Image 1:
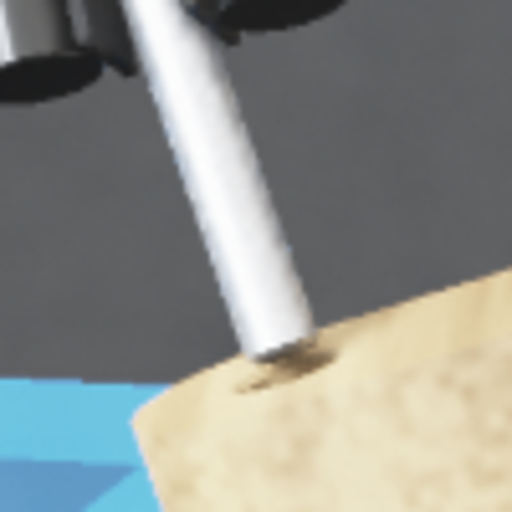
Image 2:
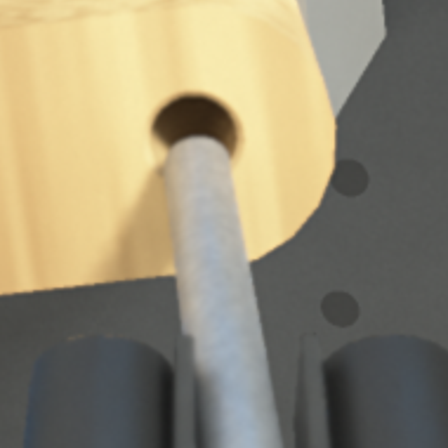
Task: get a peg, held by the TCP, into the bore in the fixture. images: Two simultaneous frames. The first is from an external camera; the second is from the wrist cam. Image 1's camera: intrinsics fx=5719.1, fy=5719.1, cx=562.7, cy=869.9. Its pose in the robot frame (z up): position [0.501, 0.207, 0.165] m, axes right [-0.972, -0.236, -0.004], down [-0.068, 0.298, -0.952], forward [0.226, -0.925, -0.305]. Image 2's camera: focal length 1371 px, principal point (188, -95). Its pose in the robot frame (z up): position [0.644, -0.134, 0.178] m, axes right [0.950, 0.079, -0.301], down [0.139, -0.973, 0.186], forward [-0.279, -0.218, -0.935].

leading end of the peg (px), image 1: (285, 355)
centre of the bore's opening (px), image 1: (287, 370)
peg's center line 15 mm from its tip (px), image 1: (216, 159)
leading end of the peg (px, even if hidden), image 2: (196, 161)
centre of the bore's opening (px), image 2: (193, 139)
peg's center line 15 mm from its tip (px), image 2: (214, 285)
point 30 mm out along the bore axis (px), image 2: (195, 297)
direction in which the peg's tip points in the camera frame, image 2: [-0.09, -0.44, 0.89]
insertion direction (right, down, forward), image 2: [0.00, -0.16, 0.99]
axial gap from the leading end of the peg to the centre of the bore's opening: 0.8 mm
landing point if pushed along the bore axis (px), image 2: (196, 157)
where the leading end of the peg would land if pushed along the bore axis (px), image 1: (289, 366)

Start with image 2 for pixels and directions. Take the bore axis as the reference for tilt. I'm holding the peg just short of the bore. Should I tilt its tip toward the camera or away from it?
Away from the camera.

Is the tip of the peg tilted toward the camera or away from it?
toward

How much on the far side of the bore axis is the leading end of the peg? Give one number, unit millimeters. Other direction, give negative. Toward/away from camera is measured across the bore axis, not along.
+1.6

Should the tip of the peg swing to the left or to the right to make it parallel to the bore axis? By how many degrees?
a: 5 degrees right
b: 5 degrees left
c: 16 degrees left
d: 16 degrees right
a

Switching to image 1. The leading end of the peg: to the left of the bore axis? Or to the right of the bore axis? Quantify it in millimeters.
0.2 mm right
